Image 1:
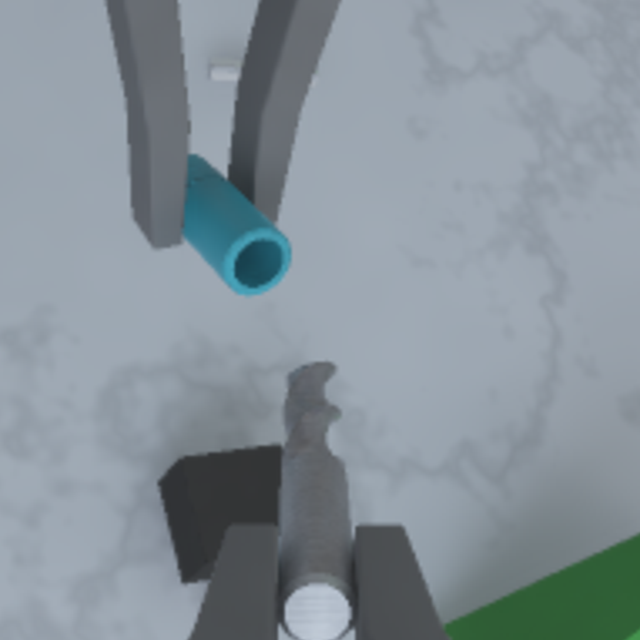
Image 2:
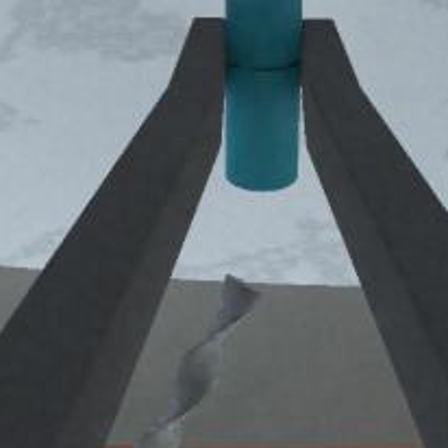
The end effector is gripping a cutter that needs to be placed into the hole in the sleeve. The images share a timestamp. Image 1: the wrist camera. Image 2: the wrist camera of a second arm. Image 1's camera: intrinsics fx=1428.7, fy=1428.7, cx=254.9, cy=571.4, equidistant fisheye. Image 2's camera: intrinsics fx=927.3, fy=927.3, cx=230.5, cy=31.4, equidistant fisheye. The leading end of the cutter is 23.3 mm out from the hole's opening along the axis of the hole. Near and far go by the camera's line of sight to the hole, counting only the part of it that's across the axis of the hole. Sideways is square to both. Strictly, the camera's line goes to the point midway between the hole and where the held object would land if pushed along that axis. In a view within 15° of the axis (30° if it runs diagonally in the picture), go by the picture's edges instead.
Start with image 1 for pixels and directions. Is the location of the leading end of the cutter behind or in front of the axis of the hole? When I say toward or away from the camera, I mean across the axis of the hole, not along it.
Behind
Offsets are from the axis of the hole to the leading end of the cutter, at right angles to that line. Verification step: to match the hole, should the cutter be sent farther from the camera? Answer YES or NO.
NO
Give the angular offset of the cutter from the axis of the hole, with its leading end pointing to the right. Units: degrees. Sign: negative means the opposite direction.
10
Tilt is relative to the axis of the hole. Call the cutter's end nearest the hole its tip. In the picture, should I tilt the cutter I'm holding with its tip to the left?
Yes
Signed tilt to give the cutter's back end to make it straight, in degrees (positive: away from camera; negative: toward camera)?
+30°
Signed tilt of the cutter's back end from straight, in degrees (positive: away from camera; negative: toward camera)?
-30°
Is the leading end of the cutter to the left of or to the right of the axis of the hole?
Left
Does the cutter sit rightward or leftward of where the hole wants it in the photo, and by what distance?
Leftward, 5 mm
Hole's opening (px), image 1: (258, 263)
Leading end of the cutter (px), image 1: (311, 374)
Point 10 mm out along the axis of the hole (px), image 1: (287, 293)
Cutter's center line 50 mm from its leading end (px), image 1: (314, 509)
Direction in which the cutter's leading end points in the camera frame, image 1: [0.03, -0.42, 0.91]
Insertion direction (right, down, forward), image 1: [-0.42, -0.60, 0.68]
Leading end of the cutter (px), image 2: (245, 283)
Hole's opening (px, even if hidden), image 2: (261, 177)
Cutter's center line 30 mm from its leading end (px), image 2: (170, 423)
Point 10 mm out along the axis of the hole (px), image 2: (260, 232)
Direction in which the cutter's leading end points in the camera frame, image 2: [0.45, -0.89, 0.03]
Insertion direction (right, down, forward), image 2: [0.00, -0.96, -0.26]
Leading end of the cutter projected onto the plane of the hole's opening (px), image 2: (246, 163)
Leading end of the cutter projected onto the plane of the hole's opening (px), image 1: (242, 298)
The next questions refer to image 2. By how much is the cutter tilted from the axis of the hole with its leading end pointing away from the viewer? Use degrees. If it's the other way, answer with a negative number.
18
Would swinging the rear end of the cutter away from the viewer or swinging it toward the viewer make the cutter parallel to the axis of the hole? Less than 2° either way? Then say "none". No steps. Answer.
Away
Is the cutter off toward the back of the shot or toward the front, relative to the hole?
Toward the back
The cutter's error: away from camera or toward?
Away from the camera.
